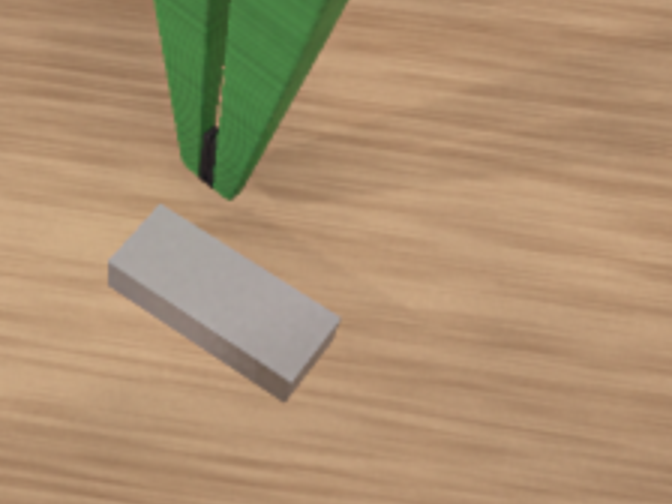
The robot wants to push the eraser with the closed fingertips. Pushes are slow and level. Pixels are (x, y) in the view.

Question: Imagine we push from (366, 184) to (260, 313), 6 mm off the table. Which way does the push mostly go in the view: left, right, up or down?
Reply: down

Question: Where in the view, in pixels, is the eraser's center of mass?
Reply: (221, 301)

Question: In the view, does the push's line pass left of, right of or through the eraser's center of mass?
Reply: Right of it

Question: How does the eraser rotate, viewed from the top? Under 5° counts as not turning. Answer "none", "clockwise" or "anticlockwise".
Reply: clockwise
